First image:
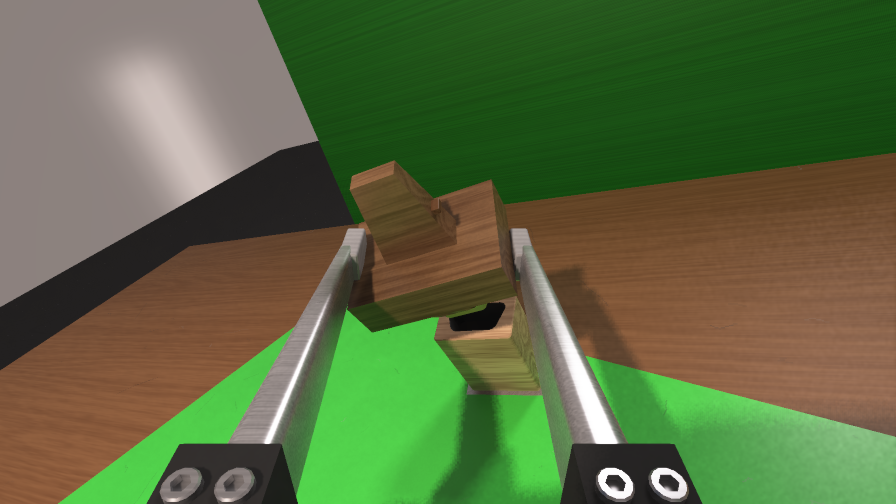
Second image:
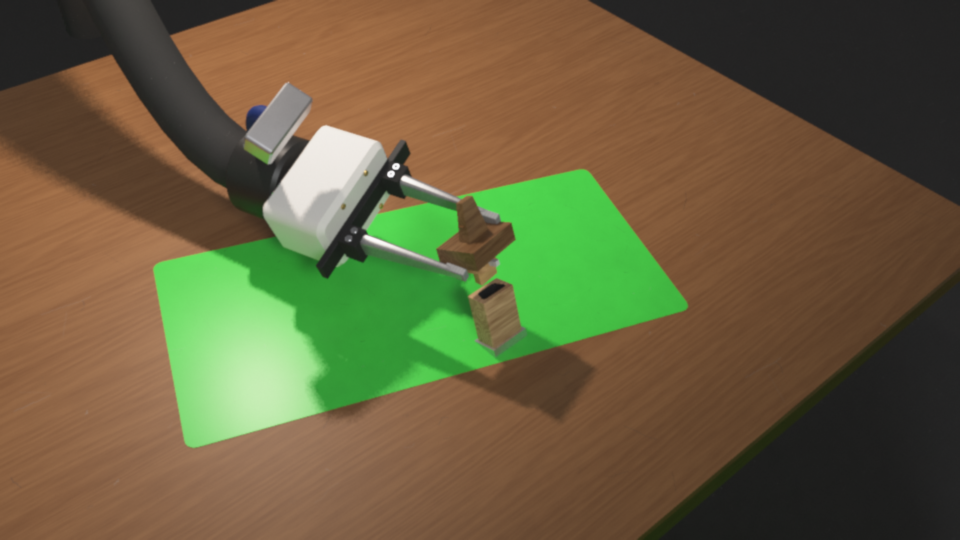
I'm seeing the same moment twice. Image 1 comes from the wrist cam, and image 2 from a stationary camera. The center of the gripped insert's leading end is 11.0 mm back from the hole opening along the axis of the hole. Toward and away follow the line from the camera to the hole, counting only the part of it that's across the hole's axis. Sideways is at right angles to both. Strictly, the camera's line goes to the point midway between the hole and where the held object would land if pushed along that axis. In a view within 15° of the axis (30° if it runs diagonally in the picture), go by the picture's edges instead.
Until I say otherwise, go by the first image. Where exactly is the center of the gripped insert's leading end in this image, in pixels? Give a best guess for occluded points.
(466, 303)
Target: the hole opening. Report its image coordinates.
(474, 316)
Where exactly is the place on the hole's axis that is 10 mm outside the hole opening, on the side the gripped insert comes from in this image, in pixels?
(465, 302)
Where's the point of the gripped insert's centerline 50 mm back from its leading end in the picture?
(402, 217)
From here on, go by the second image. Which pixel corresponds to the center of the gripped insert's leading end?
(485, 278)
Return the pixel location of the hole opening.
(490, 290)
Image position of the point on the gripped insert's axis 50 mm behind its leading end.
(470, 220)
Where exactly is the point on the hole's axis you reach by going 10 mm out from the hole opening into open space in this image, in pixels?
(488, 279)
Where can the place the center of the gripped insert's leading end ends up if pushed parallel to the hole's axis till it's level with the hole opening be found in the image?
(488, 290)
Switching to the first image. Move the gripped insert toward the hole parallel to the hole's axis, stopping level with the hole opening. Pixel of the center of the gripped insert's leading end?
(476, 320)
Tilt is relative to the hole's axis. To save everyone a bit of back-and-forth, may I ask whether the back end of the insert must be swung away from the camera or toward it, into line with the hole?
Away
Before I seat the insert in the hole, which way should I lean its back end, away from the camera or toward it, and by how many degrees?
Away from the camera, by 3 degrees.
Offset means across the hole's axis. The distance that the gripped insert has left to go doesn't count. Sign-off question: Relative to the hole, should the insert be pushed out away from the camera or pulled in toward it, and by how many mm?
Out away from the camera, 1.9 mm
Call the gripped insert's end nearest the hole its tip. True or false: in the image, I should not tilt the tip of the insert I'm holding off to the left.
False
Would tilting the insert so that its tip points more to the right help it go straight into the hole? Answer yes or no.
no
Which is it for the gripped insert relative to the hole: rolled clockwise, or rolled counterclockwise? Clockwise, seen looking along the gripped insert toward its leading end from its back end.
counterclockwise
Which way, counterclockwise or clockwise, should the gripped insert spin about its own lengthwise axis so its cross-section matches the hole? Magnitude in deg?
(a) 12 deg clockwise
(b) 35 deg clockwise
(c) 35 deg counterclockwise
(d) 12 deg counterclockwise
a
